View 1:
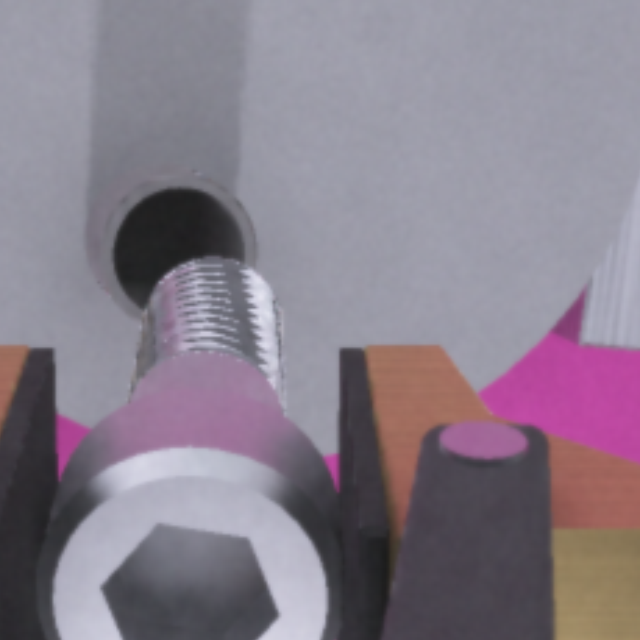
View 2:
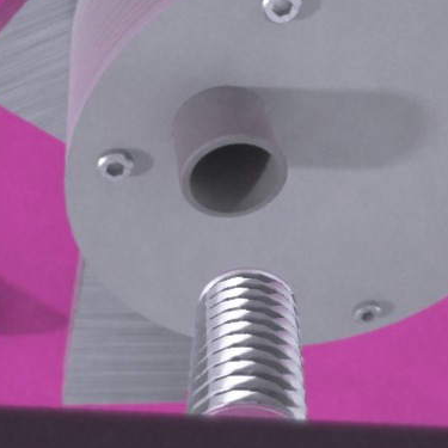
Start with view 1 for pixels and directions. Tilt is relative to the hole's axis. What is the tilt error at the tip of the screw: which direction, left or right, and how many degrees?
Right, 12°
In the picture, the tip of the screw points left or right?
right
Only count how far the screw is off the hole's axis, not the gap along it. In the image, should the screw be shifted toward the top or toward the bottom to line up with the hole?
Toward the top
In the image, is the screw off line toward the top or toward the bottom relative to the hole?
Toward the bottom
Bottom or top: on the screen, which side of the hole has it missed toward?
bottom
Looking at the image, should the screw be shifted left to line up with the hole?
No
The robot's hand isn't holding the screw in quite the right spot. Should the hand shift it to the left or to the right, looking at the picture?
It should shift it to the right.
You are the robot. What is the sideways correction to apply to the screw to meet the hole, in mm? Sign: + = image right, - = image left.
+1.1 mm
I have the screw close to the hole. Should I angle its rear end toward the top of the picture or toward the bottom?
Top
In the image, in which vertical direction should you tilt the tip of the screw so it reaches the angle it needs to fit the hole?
Down
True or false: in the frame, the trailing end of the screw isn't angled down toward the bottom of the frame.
False
